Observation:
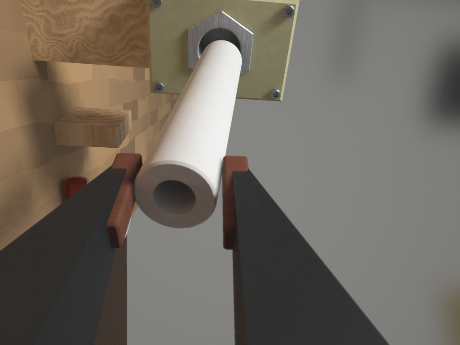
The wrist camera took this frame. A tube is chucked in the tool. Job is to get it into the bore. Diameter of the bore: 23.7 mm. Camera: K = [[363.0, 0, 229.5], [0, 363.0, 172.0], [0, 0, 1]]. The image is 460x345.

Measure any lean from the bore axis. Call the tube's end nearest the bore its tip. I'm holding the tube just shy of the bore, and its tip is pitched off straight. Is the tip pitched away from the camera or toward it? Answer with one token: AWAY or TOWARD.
AWAY

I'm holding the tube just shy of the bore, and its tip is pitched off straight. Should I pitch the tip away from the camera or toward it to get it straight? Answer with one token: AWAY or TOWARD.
TOWARD

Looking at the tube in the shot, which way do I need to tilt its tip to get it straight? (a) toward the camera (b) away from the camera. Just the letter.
a

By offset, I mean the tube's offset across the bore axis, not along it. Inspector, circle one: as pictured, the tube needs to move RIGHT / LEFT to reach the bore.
Left

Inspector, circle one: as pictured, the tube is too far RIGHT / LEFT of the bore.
Right

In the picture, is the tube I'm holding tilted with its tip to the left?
No

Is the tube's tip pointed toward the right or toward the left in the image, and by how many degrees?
Toward the right, 6°

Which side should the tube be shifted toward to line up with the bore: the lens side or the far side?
the lens side
